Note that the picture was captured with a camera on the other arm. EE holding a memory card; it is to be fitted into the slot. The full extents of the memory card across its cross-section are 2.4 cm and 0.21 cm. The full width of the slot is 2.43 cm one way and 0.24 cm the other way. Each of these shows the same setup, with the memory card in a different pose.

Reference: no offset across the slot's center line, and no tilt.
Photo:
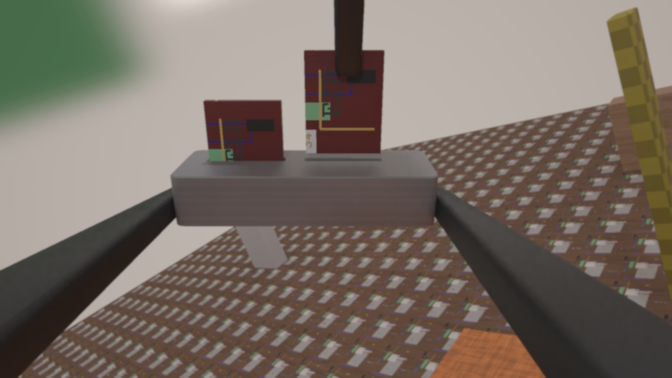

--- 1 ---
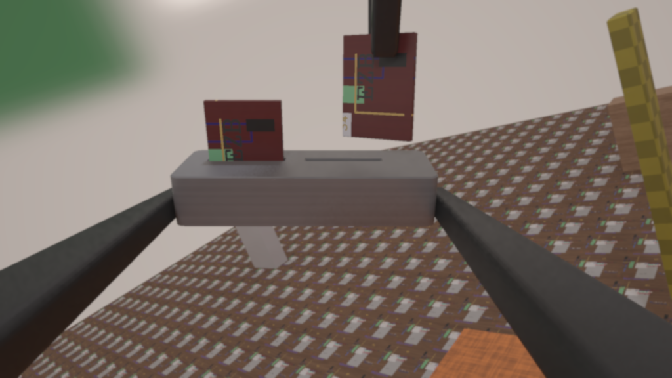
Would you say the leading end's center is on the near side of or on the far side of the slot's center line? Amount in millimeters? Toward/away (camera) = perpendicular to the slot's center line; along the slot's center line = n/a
far side, 1.1 mm

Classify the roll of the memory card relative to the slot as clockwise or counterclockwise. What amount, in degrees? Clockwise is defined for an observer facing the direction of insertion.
clockwise, 30.7°

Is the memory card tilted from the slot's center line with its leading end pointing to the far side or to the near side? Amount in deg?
near side, 7.1°

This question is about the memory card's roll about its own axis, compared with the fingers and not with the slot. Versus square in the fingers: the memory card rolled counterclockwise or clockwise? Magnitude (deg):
clockwise, 30.7°

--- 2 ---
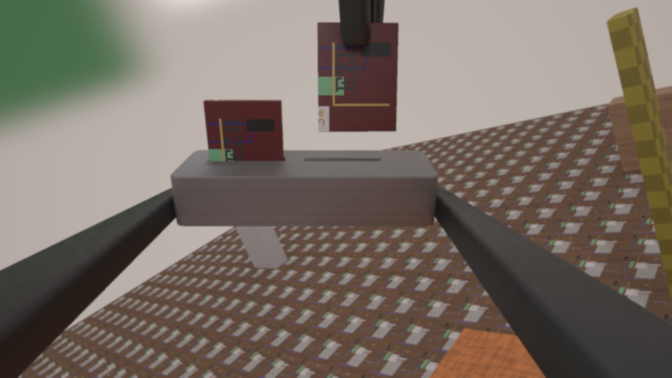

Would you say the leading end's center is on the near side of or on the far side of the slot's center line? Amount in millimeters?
near side, 4.0 mm

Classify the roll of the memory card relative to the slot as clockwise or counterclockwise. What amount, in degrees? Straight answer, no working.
counterclockwise, 2.8°

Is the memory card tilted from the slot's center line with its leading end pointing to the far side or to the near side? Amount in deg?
near side, 10.4°

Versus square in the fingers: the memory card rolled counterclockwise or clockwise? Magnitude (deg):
counterclockwise, 26.4°

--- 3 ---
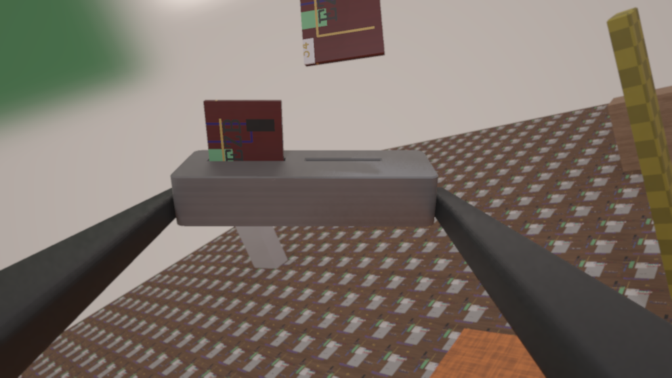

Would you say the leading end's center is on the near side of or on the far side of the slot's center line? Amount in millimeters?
near side, 2.7 mm

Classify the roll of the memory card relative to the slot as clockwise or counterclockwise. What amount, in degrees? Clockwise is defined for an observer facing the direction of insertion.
clockwise, 9.9°

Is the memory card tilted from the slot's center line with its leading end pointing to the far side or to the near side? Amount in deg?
near side, 28.6°

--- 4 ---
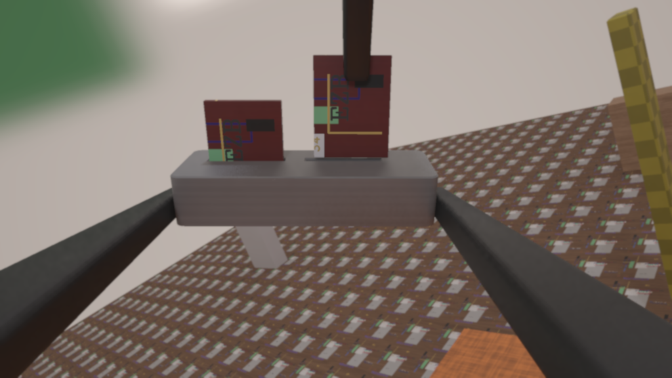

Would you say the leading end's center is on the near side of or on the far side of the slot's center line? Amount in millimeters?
far side, 0.7 mm

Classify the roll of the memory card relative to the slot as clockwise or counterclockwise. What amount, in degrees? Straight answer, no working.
0.0°

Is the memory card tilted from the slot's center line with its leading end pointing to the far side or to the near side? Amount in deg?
near side, 3.6°

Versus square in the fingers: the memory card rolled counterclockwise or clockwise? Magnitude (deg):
0.0°

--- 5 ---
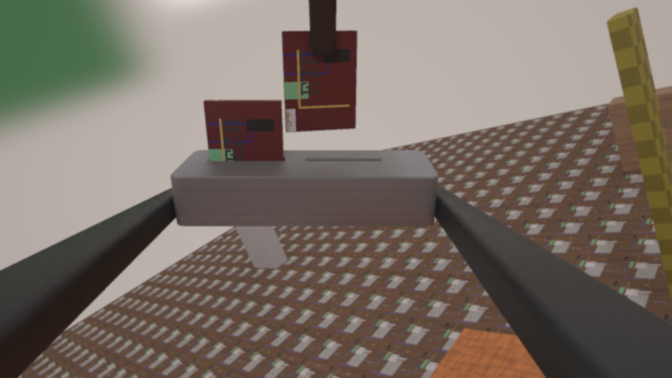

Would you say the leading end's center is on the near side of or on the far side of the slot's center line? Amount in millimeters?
far side, 10.0 mm

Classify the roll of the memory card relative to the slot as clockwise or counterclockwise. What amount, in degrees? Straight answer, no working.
counterclockwise, 12.9°

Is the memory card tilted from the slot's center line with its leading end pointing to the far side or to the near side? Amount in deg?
0.0°

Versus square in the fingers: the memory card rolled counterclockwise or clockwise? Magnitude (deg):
counterclockwise, 12.9°

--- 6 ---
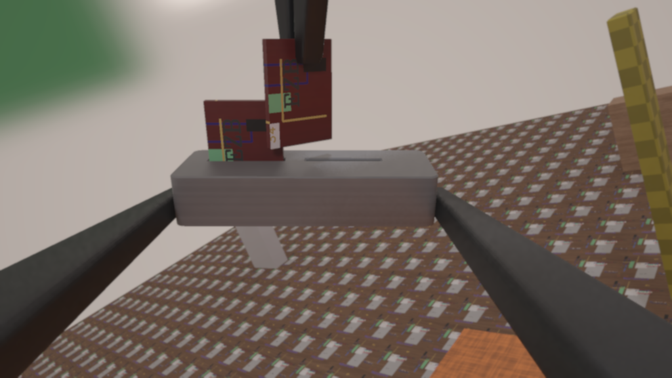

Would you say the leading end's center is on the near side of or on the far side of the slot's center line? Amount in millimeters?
near side, 0.1 mm

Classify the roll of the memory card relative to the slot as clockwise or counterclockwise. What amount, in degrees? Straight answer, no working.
counterclockwise, 39.9°

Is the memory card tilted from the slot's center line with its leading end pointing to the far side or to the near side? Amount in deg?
near side, 3.3°

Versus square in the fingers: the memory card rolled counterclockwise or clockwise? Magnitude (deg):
0.0°

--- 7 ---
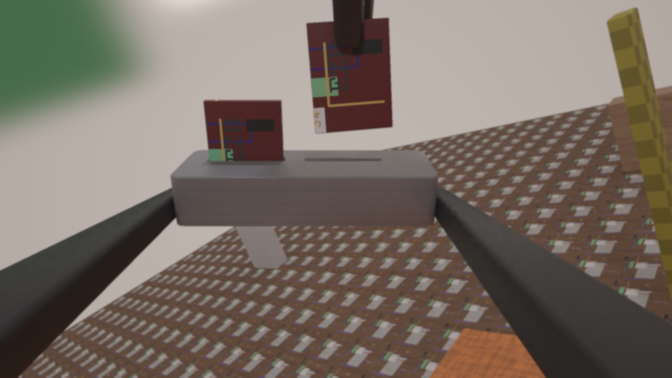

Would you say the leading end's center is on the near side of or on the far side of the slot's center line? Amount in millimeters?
near side, 4.2 mm

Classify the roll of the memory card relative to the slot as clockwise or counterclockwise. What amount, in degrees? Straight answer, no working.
counterclockwise, 6.4°

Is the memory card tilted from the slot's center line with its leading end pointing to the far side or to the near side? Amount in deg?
near side, 5.0°

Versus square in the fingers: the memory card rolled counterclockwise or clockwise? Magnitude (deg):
counterclockwise, 23.1°
